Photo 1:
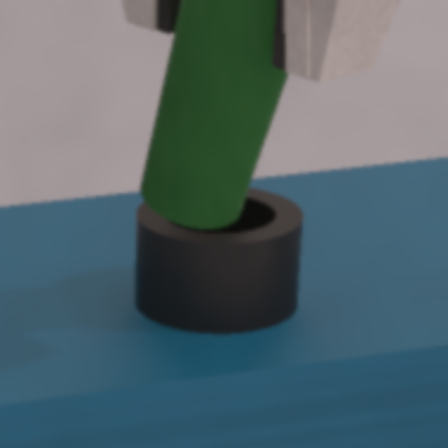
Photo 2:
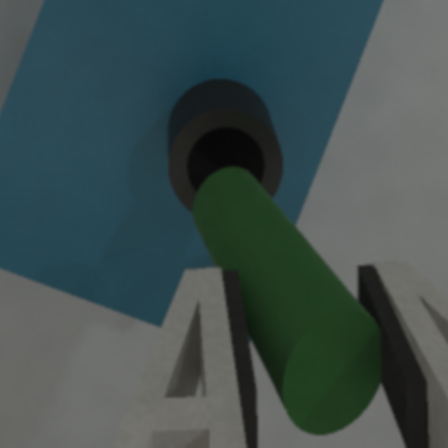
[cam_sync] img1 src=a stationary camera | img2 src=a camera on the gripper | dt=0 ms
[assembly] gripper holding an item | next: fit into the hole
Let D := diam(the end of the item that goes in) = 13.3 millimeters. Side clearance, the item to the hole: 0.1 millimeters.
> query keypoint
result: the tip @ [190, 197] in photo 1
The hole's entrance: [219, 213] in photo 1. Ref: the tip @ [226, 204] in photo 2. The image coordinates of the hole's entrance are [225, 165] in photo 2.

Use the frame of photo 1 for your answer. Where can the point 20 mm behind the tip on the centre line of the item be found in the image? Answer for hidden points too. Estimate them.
[234, 44]

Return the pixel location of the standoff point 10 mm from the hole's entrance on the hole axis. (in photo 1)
[223, 131]

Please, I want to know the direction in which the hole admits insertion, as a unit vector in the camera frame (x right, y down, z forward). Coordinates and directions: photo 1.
[0.01, 0.85, 0.53]

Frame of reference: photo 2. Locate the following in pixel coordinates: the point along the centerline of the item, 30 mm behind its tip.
[325, 355]

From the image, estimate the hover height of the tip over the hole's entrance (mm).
3.0 mm

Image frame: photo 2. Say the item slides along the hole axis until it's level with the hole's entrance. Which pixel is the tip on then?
[225, 192]

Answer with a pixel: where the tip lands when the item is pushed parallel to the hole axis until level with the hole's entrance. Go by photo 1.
[189, 221]

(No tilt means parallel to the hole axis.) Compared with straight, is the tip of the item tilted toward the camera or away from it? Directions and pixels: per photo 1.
The tip is tilted 13° away from the camera.

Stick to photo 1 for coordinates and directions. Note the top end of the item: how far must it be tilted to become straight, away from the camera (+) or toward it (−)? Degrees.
13°

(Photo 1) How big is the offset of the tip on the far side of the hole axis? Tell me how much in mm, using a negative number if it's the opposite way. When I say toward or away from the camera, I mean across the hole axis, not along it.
-3.0

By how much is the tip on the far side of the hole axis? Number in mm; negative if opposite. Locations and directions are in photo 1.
-3.0

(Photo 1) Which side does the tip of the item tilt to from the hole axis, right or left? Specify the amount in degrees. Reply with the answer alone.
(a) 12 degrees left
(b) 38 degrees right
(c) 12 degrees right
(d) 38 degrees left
a

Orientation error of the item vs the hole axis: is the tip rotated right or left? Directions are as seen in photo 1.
Left
